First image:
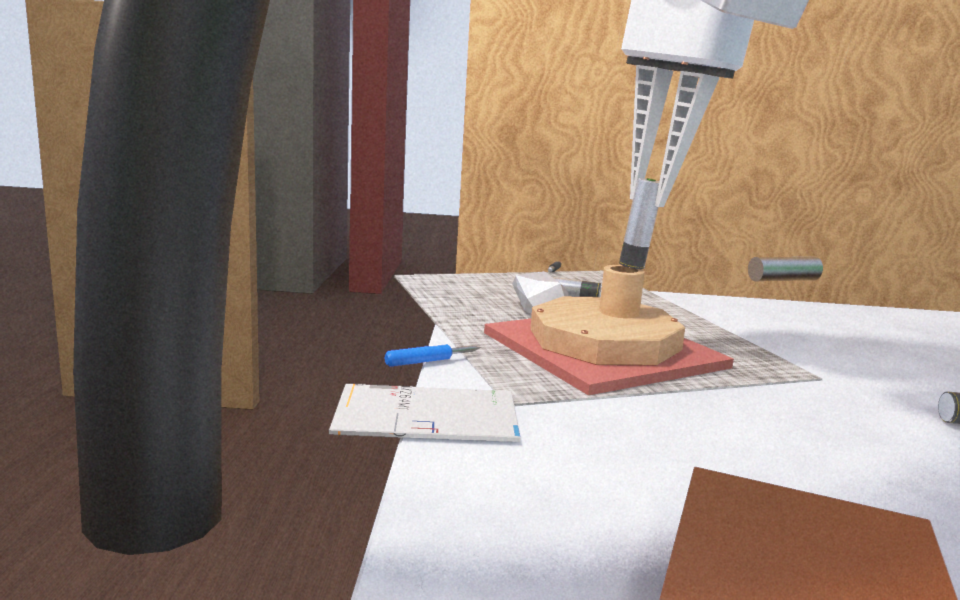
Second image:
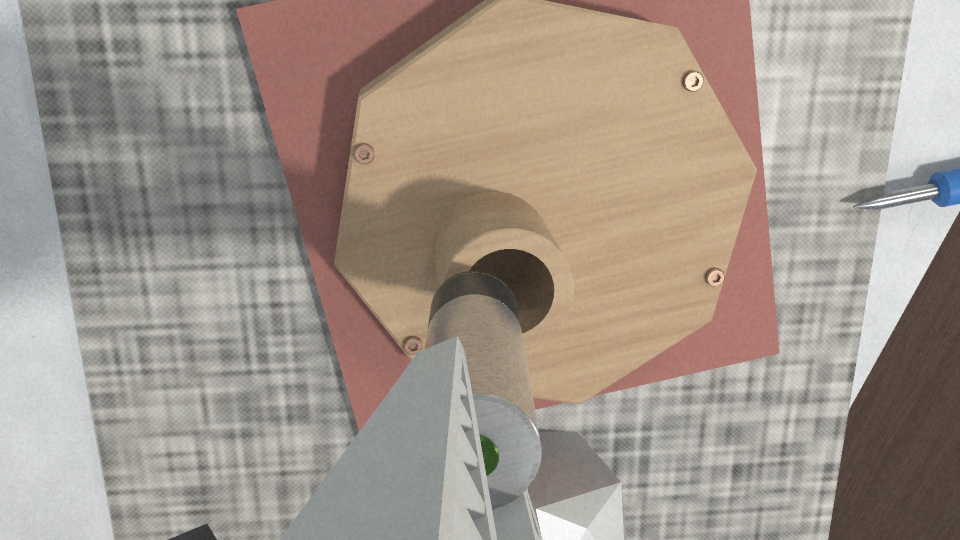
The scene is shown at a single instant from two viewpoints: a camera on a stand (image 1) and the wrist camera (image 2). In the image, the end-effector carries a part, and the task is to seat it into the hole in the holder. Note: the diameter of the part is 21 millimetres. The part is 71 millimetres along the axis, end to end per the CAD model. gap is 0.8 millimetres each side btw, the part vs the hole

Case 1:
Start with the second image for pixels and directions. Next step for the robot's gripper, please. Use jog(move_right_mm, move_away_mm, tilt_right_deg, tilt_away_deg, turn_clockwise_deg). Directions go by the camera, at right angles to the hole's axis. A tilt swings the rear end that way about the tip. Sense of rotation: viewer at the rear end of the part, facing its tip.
jog(9.1, -1.3, 4, 5, 0)
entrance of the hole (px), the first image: (624, 269)
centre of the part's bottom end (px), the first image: (631, 265)
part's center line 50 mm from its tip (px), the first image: (645, 205)
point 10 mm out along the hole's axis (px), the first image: (625, 257)
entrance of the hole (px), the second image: (508, 293)
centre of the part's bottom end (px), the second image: (474, 312)
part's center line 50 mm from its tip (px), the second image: (475, 401)
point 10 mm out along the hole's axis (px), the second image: (513, 308)
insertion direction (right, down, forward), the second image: [-0.10, -0.33, 0.94]
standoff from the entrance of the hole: 2.1 mm
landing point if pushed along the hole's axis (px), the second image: (473, 309)
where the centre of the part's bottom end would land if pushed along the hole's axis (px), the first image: (631, 268)
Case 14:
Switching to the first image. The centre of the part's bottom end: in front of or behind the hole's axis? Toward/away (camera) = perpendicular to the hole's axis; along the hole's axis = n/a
behind
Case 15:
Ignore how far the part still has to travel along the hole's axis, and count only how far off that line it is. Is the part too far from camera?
Yes
